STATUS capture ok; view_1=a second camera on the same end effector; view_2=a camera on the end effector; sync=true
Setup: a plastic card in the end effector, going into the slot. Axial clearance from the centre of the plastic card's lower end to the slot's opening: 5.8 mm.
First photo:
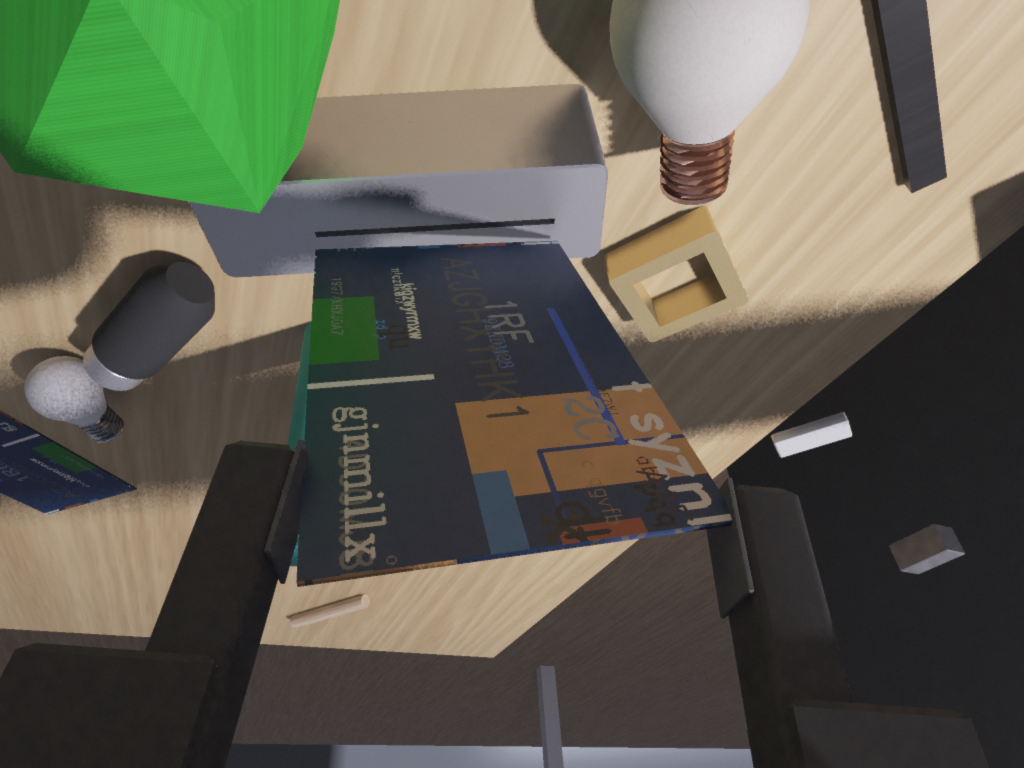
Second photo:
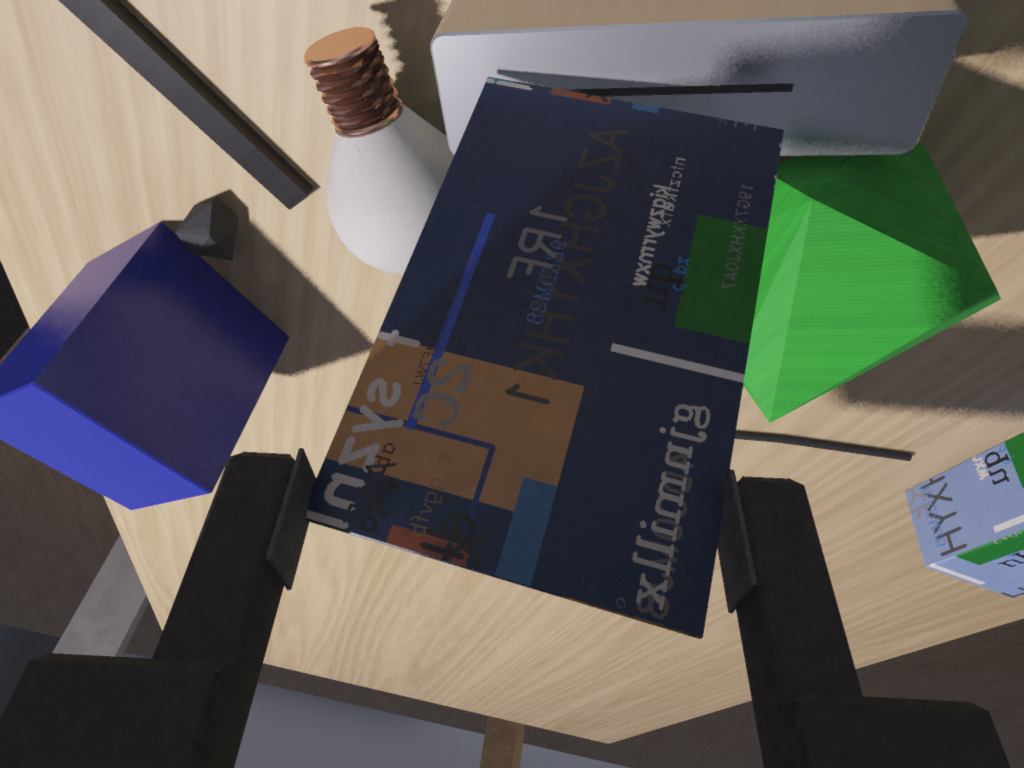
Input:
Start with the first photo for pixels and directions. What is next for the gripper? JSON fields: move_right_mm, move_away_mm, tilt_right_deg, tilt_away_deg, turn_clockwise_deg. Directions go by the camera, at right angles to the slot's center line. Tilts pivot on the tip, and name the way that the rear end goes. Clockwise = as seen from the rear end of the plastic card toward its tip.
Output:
{"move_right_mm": -1.3, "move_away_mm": -0.5, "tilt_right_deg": -8, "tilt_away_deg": 15, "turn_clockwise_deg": -7}
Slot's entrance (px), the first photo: (435, 227)
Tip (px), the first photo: (441, 246)
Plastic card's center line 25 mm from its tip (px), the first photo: (457, 301)
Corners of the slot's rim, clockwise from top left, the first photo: (318, 231), (551, 218), (551, 224), (319, 237)
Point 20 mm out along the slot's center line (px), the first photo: (433, 287)
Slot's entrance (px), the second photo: (638, 91)
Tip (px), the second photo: (630, 103)
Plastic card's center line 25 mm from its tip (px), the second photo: (599, 210)
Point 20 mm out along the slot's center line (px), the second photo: (635, 149)
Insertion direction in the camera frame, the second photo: [0.15, -0.77, 0.62]
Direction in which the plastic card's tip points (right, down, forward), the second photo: [0.28, -0.88, 0.39]
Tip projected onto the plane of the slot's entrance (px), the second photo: (631, 88)
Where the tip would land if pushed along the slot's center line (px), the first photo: (441, 230)
